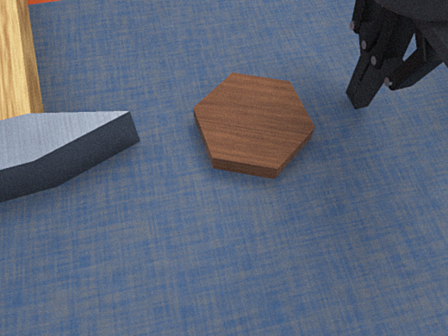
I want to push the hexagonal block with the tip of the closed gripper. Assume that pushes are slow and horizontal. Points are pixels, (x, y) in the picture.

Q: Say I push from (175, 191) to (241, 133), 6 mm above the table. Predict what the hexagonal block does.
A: It slides along with almost no turn.
